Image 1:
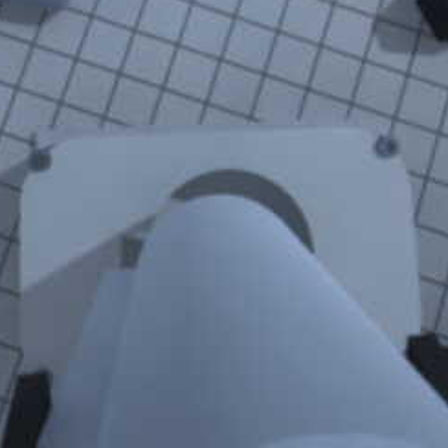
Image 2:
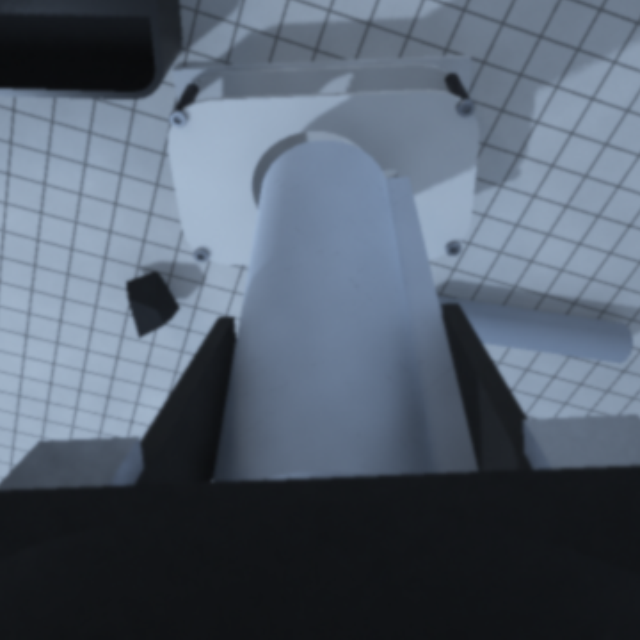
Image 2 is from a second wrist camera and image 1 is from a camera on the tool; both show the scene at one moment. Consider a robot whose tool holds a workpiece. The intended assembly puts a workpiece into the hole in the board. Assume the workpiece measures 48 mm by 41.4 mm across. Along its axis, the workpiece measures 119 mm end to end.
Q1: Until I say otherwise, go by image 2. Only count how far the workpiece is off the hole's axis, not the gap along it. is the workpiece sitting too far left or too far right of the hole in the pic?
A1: too far right

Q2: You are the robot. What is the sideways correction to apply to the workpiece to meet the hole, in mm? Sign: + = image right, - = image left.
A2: -3 mm

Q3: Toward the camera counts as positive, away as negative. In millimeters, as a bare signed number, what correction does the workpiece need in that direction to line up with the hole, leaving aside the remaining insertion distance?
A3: -4

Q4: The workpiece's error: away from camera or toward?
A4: Toward the camera.

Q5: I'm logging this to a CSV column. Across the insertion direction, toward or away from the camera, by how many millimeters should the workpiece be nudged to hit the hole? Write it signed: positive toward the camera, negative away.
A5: -4

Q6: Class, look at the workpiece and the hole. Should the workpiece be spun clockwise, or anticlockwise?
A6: clockwise
